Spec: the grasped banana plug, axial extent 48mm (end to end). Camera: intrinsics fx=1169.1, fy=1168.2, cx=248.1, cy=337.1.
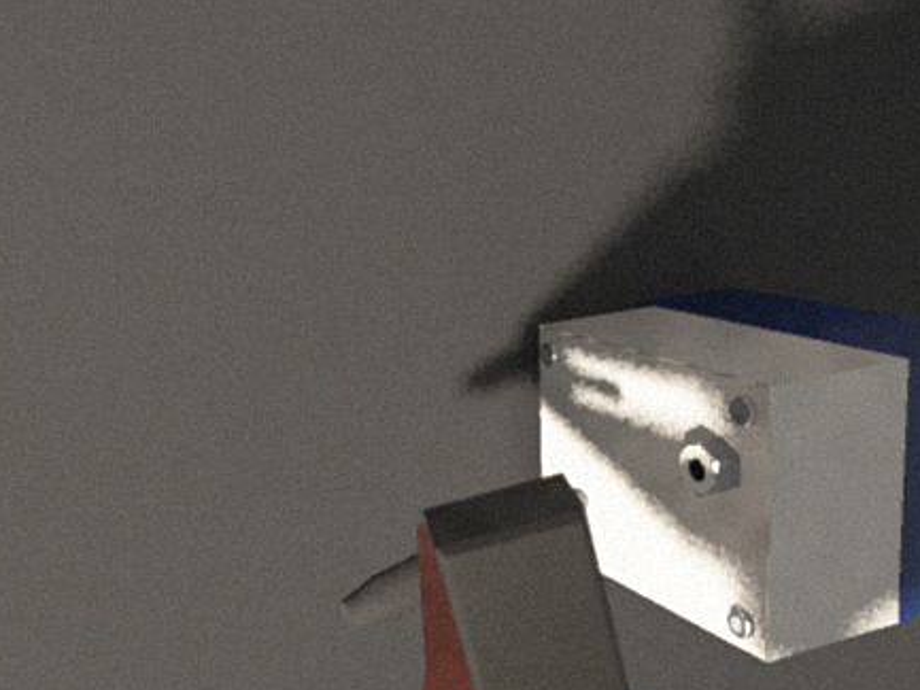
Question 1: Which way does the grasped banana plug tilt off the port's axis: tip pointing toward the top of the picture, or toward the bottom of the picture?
up
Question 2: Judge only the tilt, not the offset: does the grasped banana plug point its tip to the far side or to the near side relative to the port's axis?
near side
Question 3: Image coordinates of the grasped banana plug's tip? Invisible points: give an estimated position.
[583, 496]
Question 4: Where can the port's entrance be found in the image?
[697, 469]
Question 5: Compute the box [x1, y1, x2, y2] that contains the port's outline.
[688, 457, 705, 481]
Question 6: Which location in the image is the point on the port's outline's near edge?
[705, 468]
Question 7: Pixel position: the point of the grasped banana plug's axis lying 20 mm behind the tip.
[488, 544]
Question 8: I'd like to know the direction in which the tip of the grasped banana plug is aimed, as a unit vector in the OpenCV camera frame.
[0.88, -0.37, 0.29]
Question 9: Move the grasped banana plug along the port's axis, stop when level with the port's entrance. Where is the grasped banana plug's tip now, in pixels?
[696, 470]
